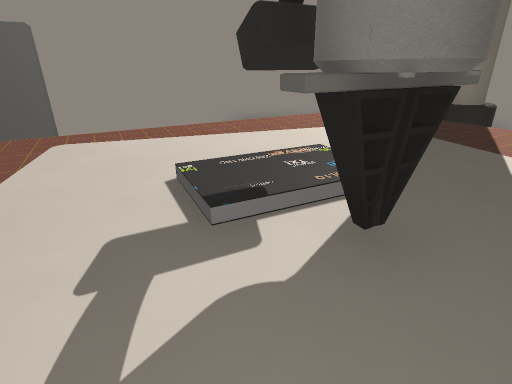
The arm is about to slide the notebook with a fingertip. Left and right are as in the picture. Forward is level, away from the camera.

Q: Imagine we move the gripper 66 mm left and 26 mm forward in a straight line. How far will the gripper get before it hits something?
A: About 53 mm
